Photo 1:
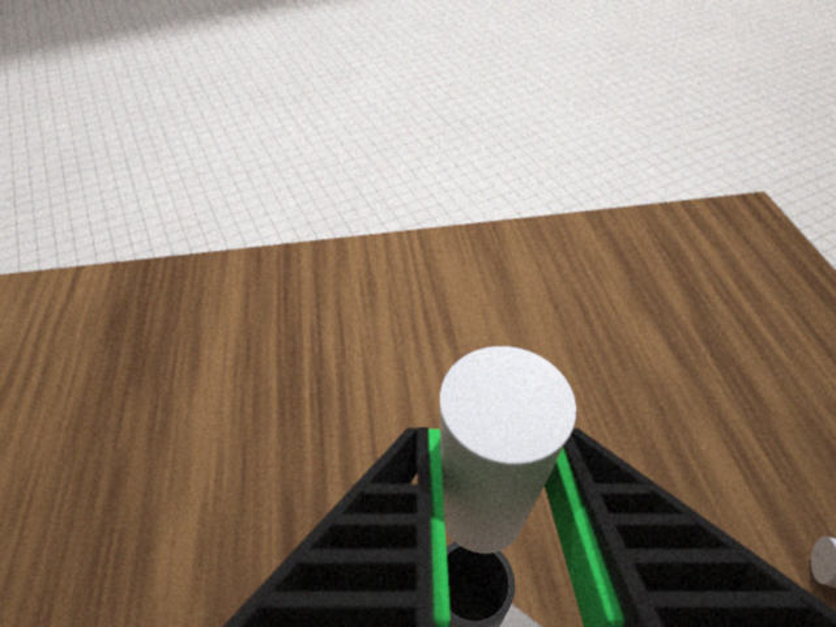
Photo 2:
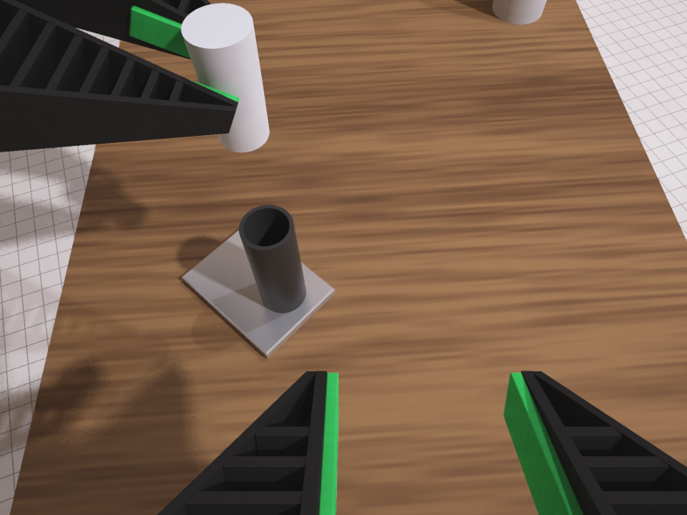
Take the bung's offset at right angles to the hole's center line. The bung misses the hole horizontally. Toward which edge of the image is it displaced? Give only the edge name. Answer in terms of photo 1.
left
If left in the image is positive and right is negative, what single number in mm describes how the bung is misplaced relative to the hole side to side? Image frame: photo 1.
+1.6 mm
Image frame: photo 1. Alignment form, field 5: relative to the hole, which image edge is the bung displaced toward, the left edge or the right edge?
Left edge
